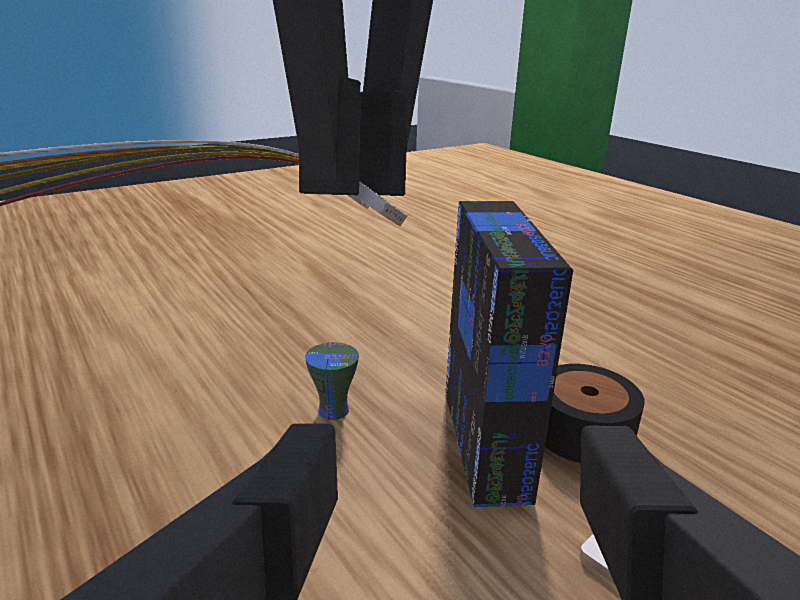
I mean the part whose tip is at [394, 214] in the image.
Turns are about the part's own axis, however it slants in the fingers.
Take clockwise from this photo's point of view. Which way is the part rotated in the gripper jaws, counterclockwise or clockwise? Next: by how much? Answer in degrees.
Clockwise, 19°
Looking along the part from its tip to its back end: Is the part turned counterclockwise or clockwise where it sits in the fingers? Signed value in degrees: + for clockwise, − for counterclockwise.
19
